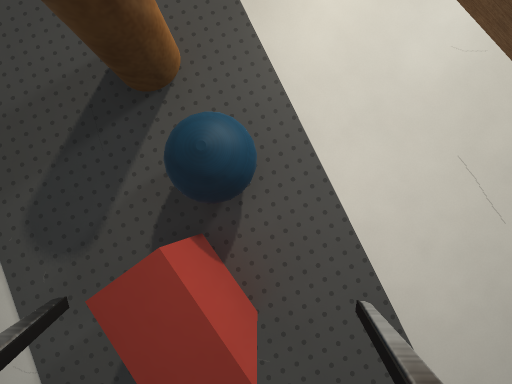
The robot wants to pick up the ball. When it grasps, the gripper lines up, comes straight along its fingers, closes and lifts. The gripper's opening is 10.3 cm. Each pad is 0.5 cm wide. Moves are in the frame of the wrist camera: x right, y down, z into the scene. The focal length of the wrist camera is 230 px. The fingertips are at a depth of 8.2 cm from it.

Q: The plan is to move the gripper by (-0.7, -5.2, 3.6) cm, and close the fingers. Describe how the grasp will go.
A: It's held firmly, and lifts cleanly.
